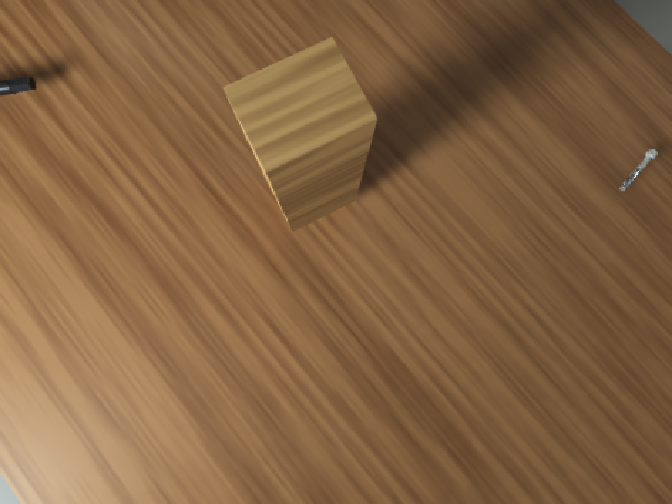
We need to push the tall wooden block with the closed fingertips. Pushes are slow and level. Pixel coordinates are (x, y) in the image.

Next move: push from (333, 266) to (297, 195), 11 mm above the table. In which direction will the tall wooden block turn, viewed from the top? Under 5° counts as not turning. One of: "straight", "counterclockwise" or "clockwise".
clockwise

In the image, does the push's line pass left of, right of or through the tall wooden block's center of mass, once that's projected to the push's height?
Left of it

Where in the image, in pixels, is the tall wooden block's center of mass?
(307, 159)

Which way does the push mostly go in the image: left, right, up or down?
up
